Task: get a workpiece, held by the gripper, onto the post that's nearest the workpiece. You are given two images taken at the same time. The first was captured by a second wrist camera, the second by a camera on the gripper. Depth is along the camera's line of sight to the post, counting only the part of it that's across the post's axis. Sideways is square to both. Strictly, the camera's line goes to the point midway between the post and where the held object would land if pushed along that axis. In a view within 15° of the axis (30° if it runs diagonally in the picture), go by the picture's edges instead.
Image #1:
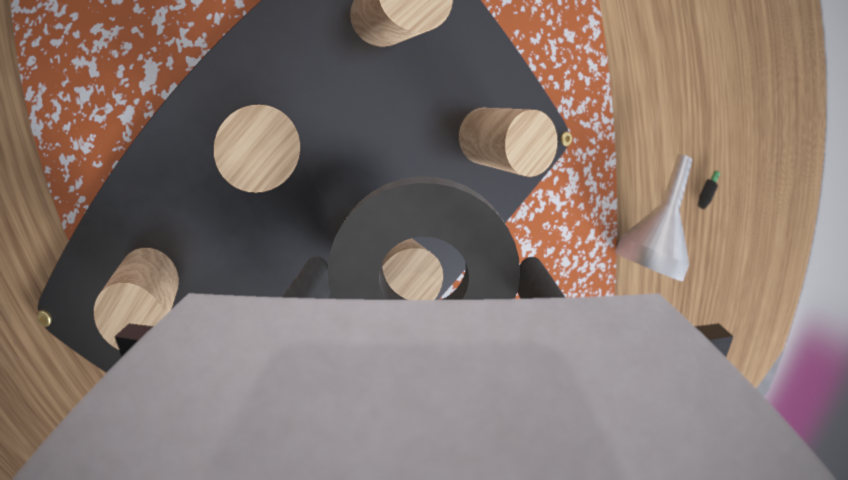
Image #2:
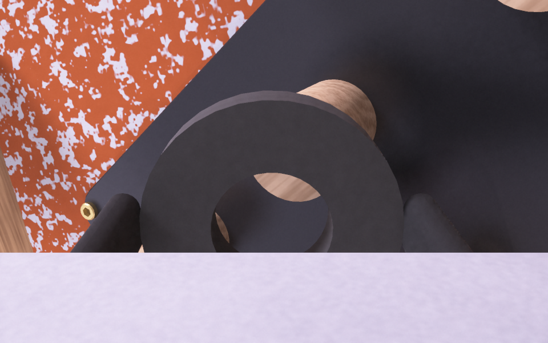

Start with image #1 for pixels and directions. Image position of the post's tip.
[410, 282]
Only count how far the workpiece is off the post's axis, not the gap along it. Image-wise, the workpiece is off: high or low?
High
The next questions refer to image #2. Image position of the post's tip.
[291, 153]
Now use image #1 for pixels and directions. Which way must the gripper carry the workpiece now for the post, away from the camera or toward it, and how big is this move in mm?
Away from the camera, 8 mm.
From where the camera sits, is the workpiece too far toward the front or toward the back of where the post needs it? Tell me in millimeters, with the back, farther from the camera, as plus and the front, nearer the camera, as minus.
-8 mm
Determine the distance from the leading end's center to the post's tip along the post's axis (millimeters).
11
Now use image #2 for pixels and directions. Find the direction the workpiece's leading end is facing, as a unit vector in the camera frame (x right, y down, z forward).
[0.00, -0.32, 0.95]
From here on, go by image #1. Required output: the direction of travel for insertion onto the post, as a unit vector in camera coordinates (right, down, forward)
[-0.41, -0.29, 0.86]
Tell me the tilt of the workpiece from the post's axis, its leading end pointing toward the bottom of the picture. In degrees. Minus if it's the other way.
-18
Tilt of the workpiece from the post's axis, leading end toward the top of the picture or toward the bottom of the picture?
up
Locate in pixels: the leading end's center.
[424, 265]
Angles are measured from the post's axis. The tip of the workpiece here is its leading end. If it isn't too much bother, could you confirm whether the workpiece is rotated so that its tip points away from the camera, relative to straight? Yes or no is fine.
Yes
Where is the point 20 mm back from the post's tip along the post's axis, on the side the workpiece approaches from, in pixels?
[437, 309]
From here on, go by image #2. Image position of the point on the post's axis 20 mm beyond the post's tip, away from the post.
[252, 180]
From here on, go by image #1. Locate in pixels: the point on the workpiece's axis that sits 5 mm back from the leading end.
[424, 272]
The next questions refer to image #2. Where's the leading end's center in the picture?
[271, 211]
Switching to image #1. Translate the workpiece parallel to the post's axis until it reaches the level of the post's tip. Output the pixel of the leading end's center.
[409, 253]
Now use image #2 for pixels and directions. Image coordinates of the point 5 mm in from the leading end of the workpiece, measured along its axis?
[271, 220]
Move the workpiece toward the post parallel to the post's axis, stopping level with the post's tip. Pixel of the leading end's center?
[290, 194]
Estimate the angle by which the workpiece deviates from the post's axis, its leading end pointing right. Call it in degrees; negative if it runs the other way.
-24
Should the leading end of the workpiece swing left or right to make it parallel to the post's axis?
right
